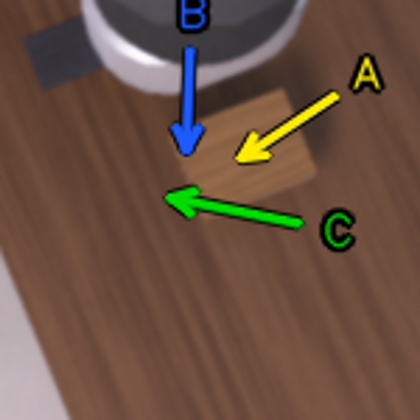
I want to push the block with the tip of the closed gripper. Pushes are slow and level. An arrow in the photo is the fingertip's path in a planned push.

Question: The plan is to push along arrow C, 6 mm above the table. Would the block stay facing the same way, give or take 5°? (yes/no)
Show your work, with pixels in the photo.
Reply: The push goes from [298, 223] to [170, 197].
In the photo, it goes mostly left.
The center of mass is at [242, 155].
The push's line passes below the center of mass.
Pushing left, below the center of mass, turns it clockwise.
Answer: no
